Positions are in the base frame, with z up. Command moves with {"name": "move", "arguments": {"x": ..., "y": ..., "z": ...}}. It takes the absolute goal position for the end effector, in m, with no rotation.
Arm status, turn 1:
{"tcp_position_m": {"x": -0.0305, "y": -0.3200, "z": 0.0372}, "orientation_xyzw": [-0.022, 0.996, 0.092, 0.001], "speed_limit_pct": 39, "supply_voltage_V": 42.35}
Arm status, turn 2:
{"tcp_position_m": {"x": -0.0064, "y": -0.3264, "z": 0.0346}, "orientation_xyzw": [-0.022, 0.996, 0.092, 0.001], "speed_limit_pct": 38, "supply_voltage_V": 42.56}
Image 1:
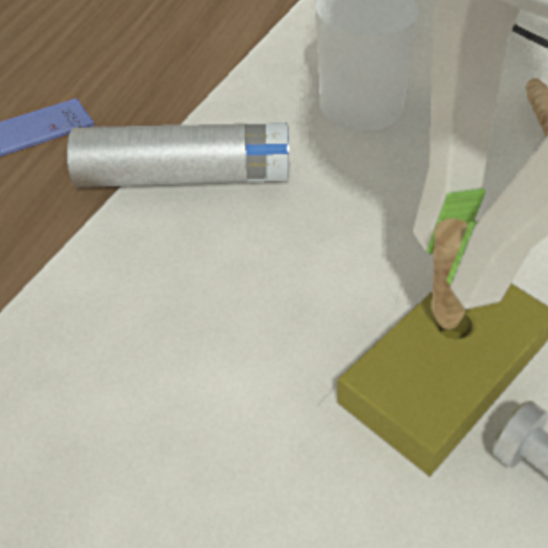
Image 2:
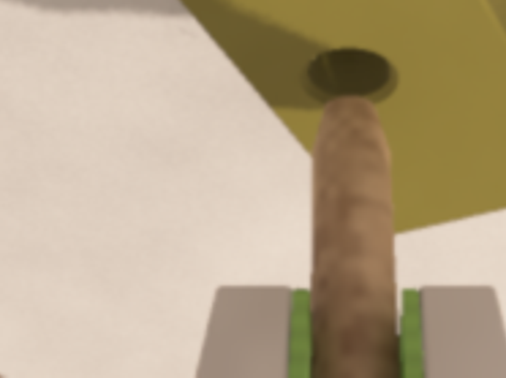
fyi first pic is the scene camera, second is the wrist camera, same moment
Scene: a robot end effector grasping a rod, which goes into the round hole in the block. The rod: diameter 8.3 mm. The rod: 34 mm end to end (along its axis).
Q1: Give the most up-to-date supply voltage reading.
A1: 42.56 V

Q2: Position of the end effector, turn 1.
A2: {"x": -0.0305, "y": -0.3200, "z": 0.0372}

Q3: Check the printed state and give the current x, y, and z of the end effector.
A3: {"x": -0.0064, "y": -0.3264, "z": 0.0346}
